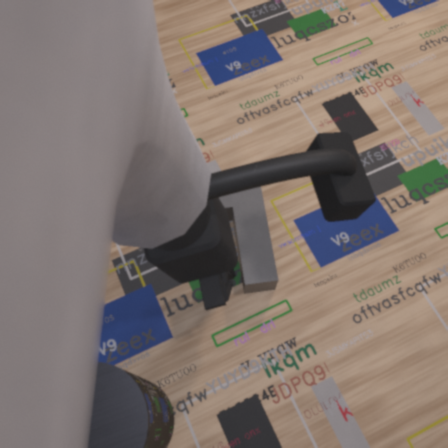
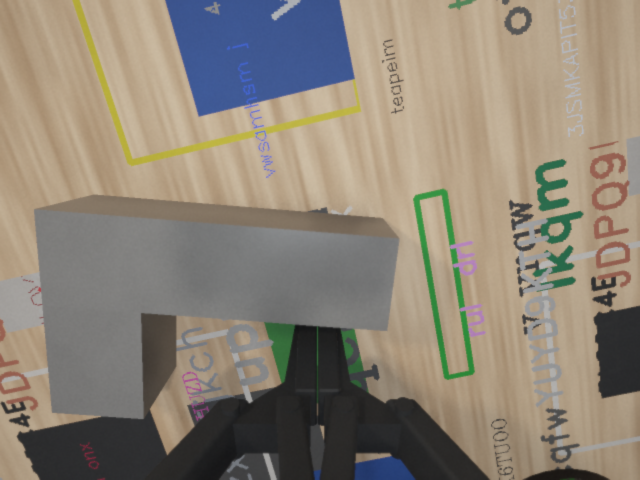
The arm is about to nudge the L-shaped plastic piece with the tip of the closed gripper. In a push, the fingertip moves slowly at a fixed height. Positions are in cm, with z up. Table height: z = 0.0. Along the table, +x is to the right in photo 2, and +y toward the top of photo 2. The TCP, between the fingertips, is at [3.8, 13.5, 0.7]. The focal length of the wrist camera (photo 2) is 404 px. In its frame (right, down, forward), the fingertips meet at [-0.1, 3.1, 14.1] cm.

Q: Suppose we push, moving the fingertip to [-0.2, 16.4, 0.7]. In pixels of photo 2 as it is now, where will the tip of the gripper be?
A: [198, 249]

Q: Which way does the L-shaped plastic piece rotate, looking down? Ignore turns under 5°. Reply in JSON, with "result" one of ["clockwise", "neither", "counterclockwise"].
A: {"result": "counterclockwise"}
